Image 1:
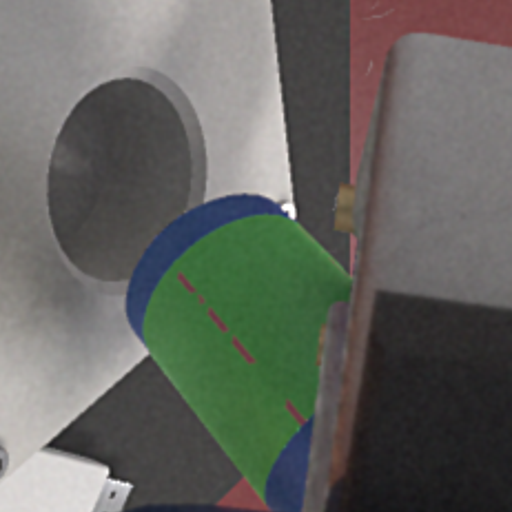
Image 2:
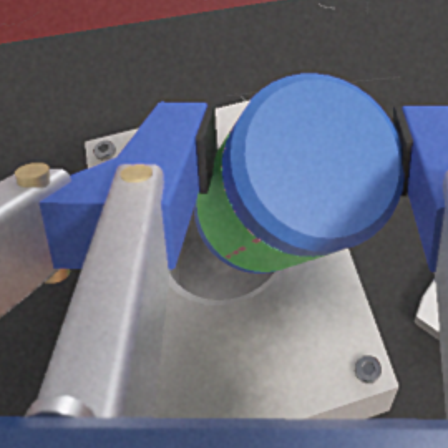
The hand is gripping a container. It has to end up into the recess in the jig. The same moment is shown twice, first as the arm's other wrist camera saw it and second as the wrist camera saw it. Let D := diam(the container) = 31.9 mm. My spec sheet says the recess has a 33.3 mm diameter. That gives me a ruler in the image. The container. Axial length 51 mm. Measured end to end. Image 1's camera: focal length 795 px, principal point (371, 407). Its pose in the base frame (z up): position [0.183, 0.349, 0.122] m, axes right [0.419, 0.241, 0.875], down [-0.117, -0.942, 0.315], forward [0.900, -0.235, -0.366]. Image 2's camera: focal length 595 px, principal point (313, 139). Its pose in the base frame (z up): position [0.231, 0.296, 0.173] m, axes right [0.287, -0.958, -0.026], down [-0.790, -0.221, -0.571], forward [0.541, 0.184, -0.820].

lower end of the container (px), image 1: (208, 268)
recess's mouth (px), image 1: (135, 186)
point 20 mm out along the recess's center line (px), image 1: (233, 214)
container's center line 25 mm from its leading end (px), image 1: (294, 368)
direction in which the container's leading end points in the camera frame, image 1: [-0.61, -0.68, 0.39]
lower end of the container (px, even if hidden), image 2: (257, 208)
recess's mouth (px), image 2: (223, 237)
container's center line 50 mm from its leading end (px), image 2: (324, 156)
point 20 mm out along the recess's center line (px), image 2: (211, 200)
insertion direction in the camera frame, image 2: [0.03, 0.57, 0.82]
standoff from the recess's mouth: 14.6 mm
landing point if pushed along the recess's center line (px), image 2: (263, 234)
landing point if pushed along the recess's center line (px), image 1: (140, 247)
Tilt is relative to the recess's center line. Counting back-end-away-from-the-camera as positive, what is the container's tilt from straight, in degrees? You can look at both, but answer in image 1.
-9 degrees
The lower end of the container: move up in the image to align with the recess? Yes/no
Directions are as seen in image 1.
yes
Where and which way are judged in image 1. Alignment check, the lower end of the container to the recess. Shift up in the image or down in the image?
up
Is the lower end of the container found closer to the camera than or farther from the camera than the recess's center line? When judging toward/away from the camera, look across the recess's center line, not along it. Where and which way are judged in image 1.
farther
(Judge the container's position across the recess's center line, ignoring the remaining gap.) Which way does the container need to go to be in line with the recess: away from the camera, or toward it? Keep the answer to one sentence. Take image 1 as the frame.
It needs to go toward the camera.
